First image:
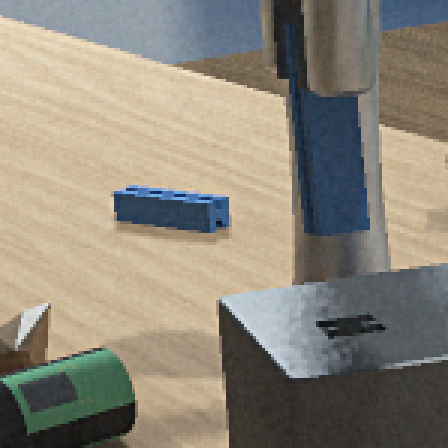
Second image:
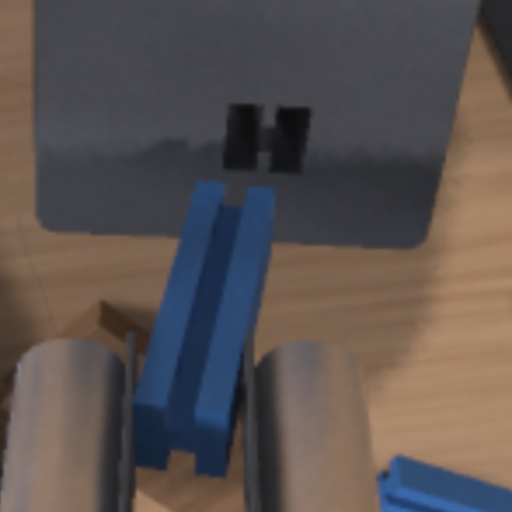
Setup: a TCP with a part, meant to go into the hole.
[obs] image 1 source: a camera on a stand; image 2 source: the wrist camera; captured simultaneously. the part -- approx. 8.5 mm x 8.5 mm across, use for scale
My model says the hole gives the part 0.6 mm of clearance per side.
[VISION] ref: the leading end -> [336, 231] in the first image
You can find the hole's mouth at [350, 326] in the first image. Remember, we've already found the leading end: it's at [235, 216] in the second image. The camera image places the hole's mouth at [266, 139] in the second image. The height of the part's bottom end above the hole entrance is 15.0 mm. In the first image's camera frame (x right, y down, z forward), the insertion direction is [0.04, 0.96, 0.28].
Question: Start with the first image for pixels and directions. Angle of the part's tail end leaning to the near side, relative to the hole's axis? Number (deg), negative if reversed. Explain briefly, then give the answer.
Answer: If it were straight, the part would be seen about 75° from end-on
It's seen about 84° from end-on
Its tail end leans 84 - 75 = 9° to the far side, so its leading end points to the near side
Answer: -9

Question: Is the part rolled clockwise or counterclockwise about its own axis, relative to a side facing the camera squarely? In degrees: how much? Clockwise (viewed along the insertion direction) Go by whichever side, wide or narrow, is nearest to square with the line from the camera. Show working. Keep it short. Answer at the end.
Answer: Across its leading end, its midline runs from [312, 235] to [361, 228]
Square to the camera, that would run from [310, 234] to [362, 229]
So it's rolled about 18° counterclockwise
Answer: Counterclockwise, 18°

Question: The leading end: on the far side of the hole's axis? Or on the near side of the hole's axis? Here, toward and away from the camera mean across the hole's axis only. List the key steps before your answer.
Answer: The first image: leading end at [336, 231], hole at [350, 326]
The second image: leading end at [235, 216], hole at [266, 139]
Let g be the gap along the axis, d the offset away from the first image's camera, and s the offset to the right in the first image
s ≈ -1.2 mm
In the first image it looks 15.4 mm out along the axis: 0.95 g + 0.3 d = 15.4
In the second image it looks -3.9 mm across the axis (right is positive): -0.91 d + 0.42 s = -3.9
Solving: g = 15.0 mm, d = 3.7 mm
Answer: Far side

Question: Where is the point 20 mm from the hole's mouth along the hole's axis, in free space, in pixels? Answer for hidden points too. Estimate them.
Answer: [343, 206]

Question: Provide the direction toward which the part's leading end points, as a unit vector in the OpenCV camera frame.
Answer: [0.09, 0.99, 0.13]

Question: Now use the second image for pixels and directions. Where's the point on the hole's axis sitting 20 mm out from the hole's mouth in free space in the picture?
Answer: [272, 245]

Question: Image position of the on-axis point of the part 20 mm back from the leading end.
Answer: [205, 337]

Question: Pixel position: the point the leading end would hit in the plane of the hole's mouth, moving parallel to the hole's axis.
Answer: [233, 138]

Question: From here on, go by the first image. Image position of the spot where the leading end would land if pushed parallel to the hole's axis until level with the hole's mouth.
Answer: [342, 319]
